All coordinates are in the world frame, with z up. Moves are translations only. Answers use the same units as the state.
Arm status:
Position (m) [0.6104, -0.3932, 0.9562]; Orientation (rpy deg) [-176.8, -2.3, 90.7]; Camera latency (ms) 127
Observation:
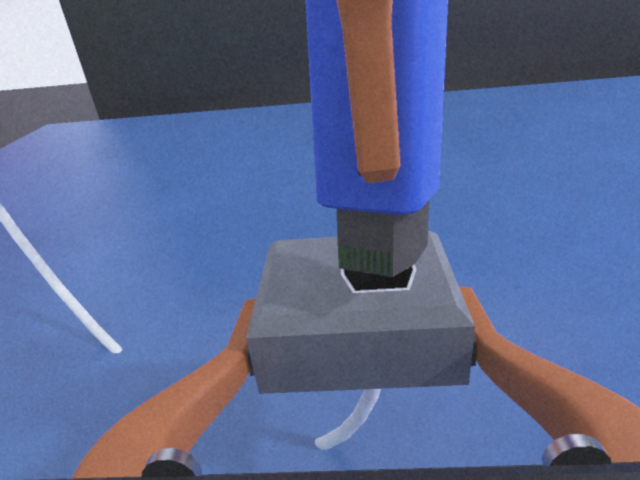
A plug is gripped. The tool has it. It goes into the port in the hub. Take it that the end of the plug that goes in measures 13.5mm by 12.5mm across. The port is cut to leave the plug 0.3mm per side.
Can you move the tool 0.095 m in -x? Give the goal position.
[0.5154, -0.3932, 0.9562]
